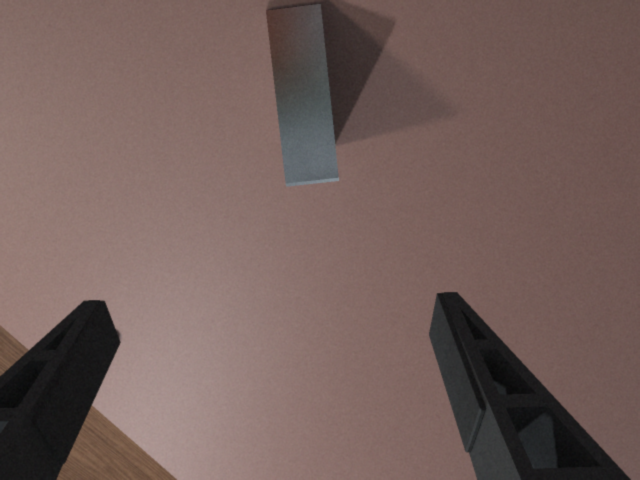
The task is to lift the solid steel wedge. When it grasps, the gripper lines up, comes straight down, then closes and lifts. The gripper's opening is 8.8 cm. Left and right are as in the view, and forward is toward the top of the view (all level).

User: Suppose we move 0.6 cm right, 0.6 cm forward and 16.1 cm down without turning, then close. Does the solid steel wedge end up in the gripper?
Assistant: Yes.
